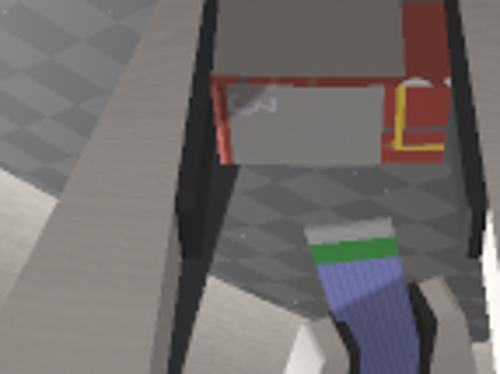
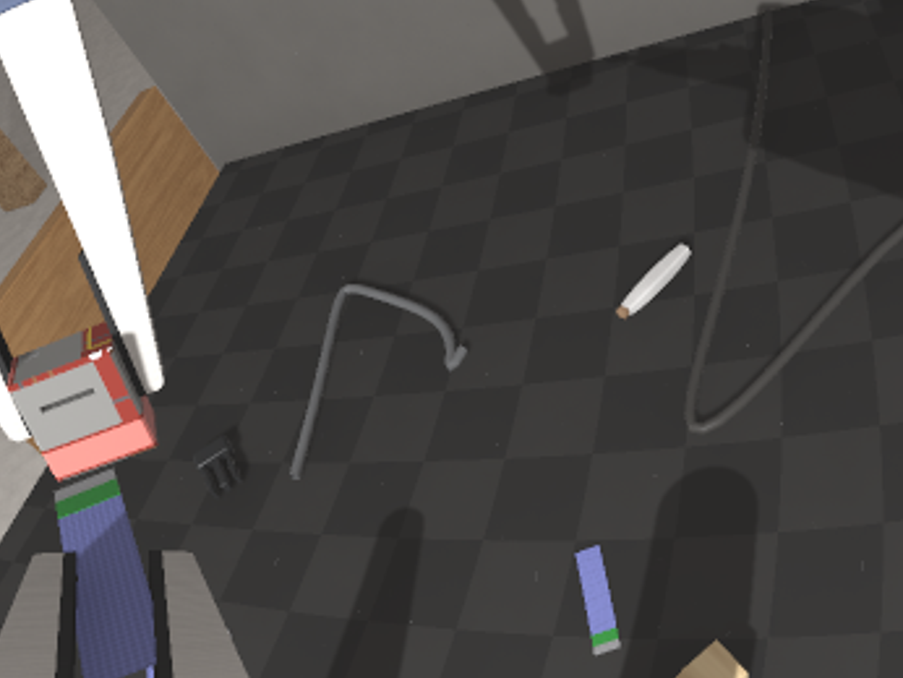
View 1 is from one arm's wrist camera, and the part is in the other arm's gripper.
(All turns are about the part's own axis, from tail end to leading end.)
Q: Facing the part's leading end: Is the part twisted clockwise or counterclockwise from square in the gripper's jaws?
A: Clockwise
